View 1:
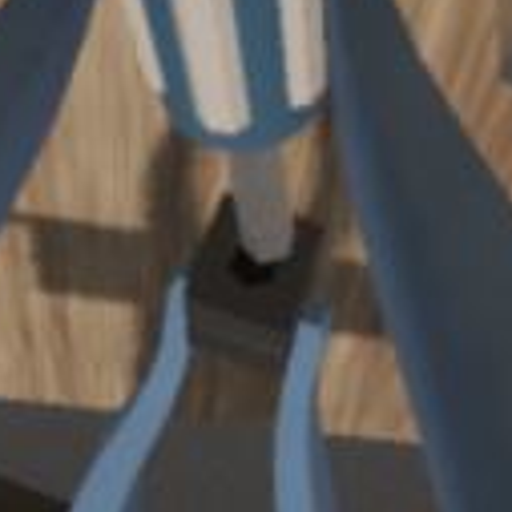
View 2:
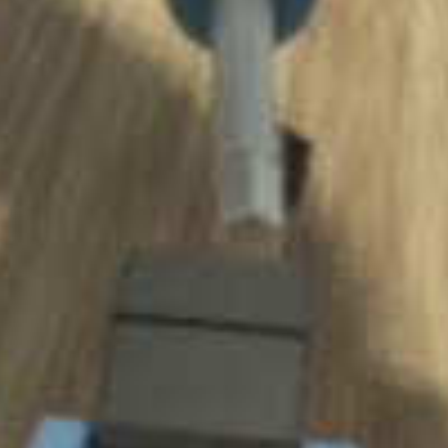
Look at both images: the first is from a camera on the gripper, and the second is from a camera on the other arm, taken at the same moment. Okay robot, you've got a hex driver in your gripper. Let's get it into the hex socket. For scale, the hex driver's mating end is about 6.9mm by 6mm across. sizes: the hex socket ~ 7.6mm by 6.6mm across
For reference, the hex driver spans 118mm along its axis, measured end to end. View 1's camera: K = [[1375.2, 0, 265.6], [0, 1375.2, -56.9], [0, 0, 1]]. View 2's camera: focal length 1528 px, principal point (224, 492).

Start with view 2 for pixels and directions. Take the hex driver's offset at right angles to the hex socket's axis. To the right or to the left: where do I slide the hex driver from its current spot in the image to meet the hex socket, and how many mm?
To the left, 2.1 mm

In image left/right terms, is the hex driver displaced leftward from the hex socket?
No

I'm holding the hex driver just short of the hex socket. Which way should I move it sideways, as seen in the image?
Left.

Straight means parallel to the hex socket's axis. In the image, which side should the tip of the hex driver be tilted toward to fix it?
Left

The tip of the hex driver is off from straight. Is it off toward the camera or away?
away

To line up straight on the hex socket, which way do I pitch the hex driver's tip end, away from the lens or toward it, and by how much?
Toward the lens, 2°

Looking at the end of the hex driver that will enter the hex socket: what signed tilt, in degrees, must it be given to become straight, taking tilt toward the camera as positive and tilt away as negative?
2°

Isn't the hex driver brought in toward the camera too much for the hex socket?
Yes

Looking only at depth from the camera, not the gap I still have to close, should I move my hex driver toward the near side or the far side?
Toward the far side.

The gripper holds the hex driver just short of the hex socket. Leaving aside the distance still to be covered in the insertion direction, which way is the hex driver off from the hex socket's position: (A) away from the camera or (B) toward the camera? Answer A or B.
B
